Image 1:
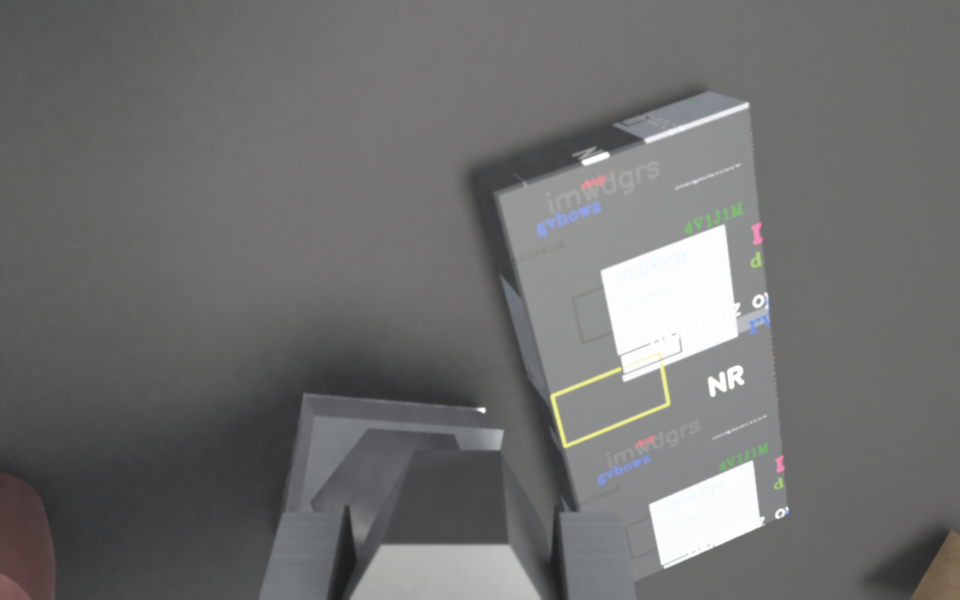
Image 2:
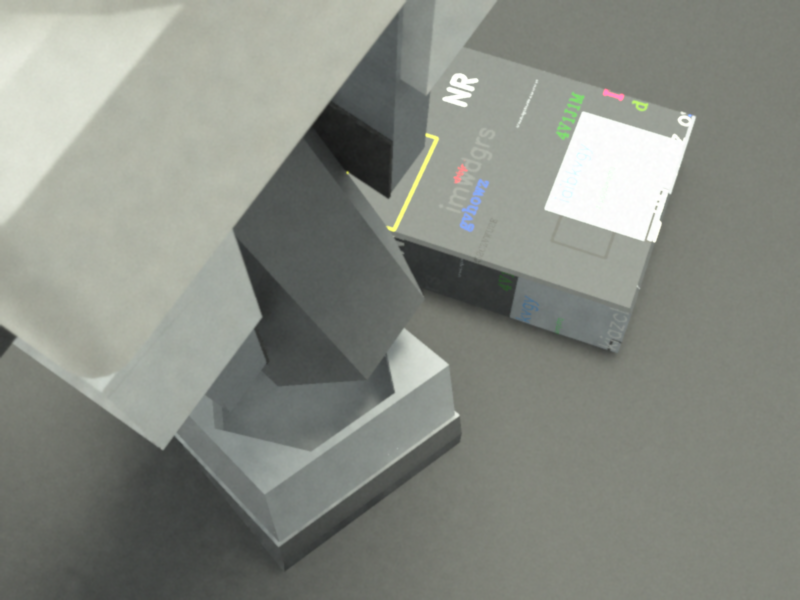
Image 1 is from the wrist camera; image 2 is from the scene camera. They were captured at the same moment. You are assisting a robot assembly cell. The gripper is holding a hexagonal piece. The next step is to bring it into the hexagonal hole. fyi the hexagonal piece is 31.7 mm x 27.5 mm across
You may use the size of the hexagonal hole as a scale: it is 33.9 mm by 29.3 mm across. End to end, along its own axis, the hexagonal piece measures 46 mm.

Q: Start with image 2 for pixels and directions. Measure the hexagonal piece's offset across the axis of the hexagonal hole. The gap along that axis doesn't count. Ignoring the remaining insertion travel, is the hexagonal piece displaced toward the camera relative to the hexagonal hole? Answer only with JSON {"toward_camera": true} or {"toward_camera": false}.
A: {"toward_camera": false}
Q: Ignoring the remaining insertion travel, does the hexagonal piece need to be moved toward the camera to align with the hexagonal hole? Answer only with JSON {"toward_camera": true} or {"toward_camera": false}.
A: {"toward_camera": true}
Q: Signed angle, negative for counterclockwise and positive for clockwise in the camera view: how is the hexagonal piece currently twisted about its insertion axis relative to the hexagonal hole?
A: -10°
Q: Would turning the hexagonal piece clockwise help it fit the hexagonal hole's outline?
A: Yes.
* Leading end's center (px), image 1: [457, 523]
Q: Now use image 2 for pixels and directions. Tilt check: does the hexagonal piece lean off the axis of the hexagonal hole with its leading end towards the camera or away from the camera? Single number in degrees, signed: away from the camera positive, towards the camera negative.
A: 7
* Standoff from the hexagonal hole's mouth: 8.2 mm
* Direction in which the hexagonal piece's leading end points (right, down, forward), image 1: [0.00, -0.06, 1.00]
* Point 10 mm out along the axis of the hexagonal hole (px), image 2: [289, 330]
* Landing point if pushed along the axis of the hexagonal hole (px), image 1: [445, 505]
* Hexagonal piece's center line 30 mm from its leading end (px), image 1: [450, 595]
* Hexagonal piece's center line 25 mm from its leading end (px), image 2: [262, 224]
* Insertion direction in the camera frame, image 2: [0.11, 0.70, 0.71]
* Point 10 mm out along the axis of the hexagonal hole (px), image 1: [412, 527]
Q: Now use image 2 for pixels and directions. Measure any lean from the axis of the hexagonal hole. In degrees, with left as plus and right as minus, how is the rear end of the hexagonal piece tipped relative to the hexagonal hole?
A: +19°
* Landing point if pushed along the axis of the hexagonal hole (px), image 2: [342, 341]
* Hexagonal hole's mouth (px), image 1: [399, 505]
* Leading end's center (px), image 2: [335, 307]
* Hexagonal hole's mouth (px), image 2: [299, 371]
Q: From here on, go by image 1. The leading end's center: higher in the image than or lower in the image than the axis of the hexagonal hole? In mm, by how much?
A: Lower, 1.4 mm
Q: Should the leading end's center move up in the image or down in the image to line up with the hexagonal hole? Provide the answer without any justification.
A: Up
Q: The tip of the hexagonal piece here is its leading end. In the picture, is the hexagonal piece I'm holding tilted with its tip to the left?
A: No
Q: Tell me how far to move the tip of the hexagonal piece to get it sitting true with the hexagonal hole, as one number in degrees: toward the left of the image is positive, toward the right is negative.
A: 19°
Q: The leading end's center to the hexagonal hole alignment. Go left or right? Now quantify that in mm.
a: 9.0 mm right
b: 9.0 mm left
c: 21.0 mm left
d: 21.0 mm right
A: b
